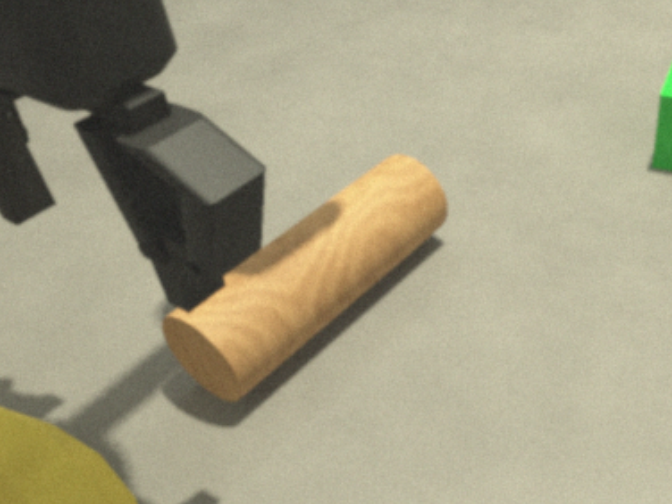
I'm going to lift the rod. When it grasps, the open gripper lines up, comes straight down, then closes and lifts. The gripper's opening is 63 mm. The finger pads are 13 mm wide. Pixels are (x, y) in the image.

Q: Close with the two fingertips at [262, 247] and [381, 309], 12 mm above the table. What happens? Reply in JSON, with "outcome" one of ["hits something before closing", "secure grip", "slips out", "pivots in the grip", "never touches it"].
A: {"outcome": "secure grip"}
